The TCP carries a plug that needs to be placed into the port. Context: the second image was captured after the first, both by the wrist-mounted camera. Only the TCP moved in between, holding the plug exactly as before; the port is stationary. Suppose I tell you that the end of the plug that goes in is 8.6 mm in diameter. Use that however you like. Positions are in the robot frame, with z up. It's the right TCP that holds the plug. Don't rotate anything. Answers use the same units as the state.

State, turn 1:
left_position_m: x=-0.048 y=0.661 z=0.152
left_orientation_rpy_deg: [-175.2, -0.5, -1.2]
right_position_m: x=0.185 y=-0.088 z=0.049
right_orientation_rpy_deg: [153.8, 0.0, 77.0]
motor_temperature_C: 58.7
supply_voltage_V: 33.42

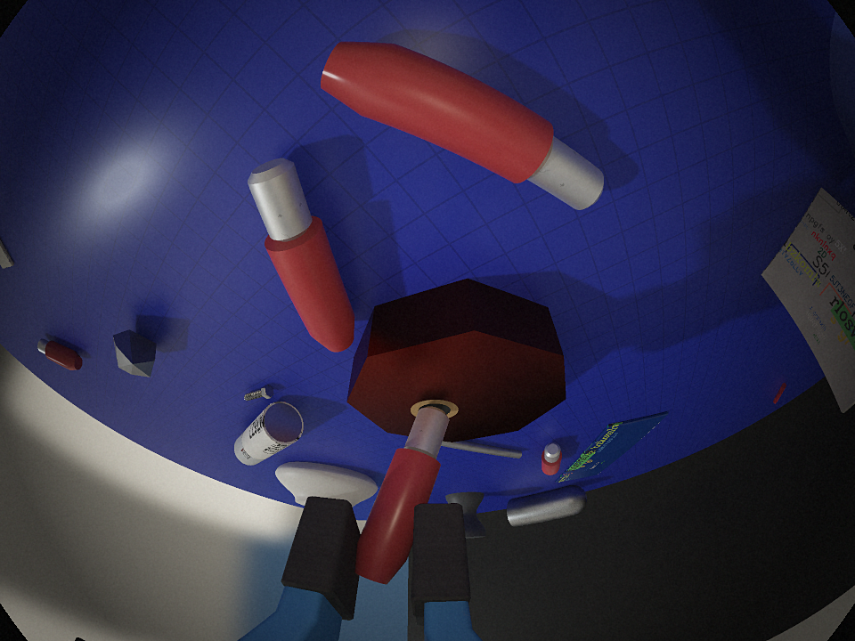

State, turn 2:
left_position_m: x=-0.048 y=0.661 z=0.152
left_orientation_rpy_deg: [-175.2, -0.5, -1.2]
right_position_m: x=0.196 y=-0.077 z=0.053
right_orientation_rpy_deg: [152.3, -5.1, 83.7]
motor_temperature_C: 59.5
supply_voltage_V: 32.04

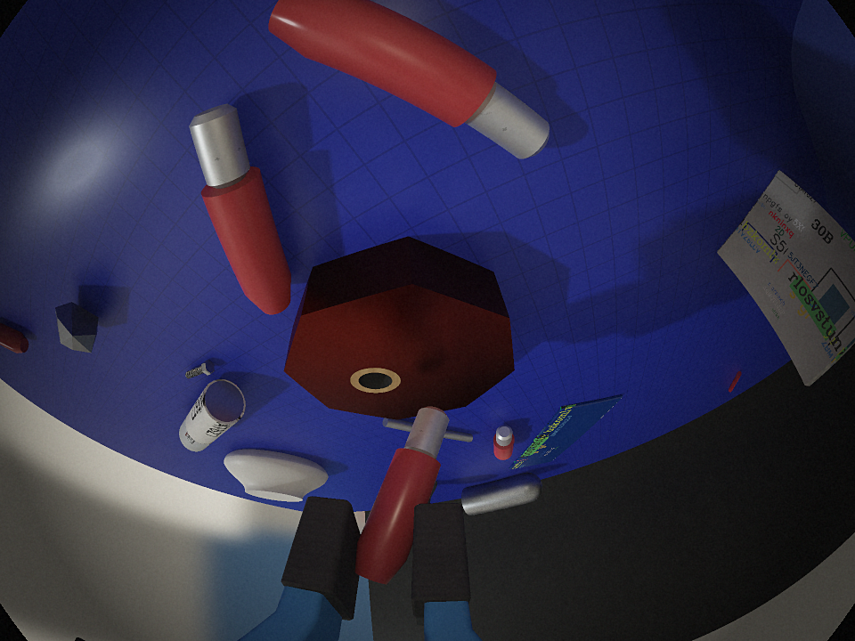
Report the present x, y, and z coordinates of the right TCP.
x=0.196 y=-0.077 z=0.053
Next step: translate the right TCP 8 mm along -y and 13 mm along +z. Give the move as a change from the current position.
x=0.000 y=-0.008 z=0.013
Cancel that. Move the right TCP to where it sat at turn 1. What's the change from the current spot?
x=-0.011 y=-0.011 z=-0.004
